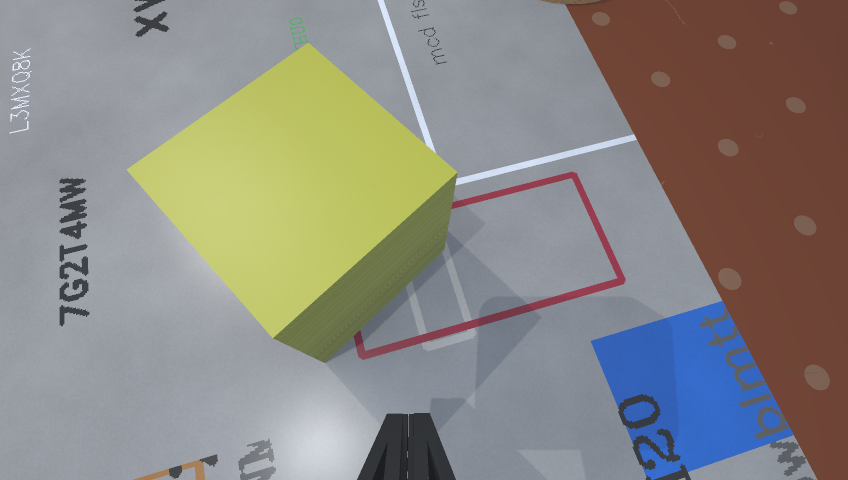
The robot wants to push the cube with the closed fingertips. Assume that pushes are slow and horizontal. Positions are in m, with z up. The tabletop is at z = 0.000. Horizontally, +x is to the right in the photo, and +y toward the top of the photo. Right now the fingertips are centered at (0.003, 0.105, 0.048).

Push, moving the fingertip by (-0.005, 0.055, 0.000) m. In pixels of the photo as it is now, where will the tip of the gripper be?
(392, 216)

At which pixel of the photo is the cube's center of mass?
(317, 217)

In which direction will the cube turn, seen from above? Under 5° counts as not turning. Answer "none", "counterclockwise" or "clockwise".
counterclockwise

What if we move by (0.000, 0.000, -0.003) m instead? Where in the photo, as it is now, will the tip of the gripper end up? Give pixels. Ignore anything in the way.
(408, 422)
